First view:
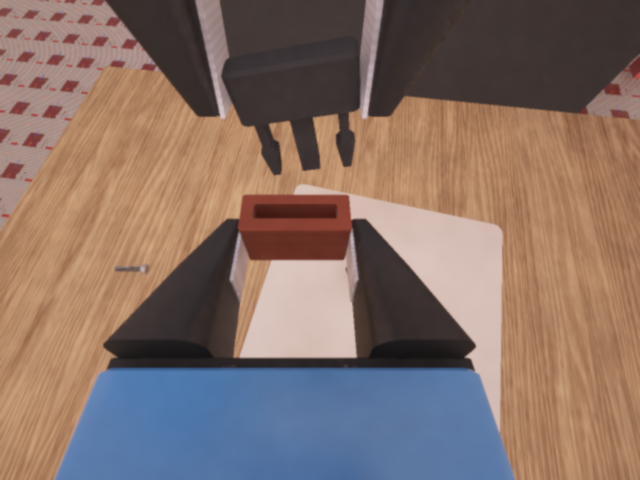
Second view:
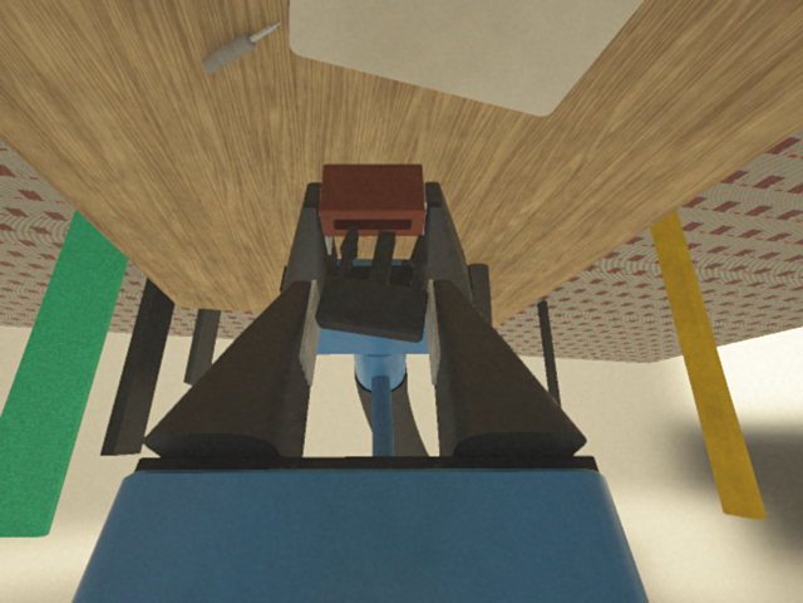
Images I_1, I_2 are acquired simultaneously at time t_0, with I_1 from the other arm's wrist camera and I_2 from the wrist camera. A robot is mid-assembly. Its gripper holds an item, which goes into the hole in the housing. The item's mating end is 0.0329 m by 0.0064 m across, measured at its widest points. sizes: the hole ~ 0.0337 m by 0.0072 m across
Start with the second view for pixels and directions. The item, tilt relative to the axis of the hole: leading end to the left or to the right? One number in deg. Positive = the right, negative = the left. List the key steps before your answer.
Leading end at (387, 235)
30 mm back along its center line: (373, 304)
If it were straight, that would be at (388, 304)
The difference has a component of 14.2 px to the left
At about 2.86 px/mm, that's 14.2 / 2.86 = 5.0 mm
Its tail end leans asin(5.0 / 30) = 10° that way, so its leading end points to the right
Final answer: 10
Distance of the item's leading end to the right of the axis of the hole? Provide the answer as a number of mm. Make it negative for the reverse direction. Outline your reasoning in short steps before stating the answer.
Leading end at (387, 235), hole at (372, 224)
Gap along the axis ≈ 14.2 mm
Pushed straight in, it lands at (387, 206)
Its miss has a component of 14.8 px to the right
Scale that way ≈ 2.4 px/mm
Offset = 14.8 / 2.4 = 6.2 mm
Final answer: 6.2
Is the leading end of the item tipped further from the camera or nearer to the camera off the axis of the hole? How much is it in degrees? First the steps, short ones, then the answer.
Leading end at (387, 235)
30 mm back along its center line: (373, 304)
If it were straight, that would be at (388, 304)
The difference has a component of 0.3 px further from the camera
At about 1.28 px/mm, that's 0.3 / 1.28 = 0.2 mm
Its tail end leans asin(0.2 / 30) = 0° that way
Final answer: 0°
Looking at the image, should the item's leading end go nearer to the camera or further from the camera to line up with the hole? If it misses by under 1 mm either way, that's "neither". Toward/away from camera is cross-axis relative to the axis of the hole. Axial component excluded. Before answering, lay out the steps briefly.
The second view: leading end at (387, 235), hole at (372, 224)
The first view: leading end at (311, 164), hole at (295, 211)
Let g be the gap along the axis, d the offset away from the second view's camera, and s the offset to the right in the second view
s ≈ 6.1 mm
In the second view it looks 3.9 mm out along the axis: 0.78 g + 0.62 d - 0.01 s = 3.9
In the first view it looks 17.0 mm out along the axis: 0.58 g - 0.81 d - 0.08 s = 17.0
Solving: g = 14.2 mm, d = -11.4 mm
Final answer: Further
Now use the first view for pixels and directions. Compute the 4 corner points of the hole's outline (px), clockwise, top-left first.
(253, 203), (337, 203), (338, 218), (252, 218)
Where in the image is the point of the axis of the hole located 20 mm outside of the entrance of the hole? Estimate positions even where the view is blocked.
(293, 176)
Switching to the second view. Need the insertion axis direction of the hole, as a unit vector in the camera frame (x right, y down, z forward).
[0.00, -0.89, 0.46]
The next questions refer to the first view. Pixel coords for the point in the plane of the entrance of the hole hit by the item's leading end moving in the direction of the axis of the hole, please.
(311, 189)
